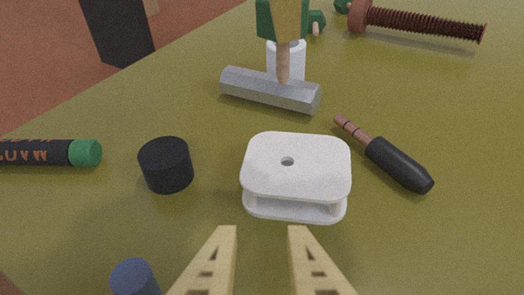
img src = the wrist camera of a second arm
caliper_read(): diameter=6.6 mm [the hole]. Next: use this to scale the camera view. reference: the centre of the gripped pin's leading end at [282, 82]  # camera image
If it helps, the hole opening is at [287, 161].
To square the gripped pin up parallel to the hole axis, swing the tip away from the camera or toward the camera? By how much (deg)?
0 degrees
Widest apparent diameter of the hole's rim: 14 px
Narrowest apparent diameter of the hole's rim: 10 px
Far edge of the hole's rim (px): [287, 156]
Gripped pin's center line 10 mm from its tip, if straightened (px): [282, 57]
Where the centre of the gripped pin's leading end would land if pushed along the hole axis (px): [282, 159]
